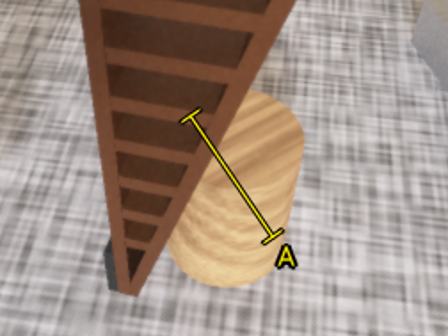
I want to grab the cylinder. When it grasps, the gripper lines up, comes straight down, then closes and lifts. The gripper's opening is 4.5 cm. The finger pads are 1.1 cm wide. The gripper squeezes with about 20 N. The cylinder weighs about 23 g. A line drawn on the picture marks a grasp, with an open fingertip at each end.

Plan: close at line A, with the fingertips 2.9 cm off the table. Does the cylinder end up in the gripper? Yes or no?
Yes
